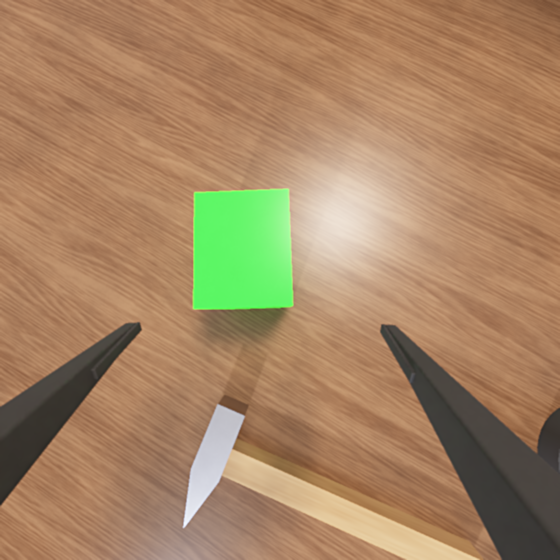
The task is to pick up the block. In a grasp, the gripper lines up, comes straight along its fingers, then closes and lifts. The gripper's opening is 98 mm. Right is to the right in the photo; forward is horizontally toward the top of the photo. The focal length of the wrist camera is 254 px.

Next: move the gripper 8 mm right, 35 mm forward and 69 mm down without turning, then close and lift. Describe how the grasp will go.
A finger hits the block on the way in.

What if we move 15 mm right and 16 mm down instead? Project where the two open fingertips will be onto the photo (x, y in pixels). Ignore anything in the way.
[192, 323] and [400, 325]

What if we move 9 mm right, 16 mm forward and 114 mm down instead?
[226, 298] and [339, 298]

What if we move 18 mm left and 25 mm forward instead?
[102, 267] and [333, 268]

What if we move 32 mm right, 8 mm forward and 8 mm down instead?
[223, 305] and [444, 307]
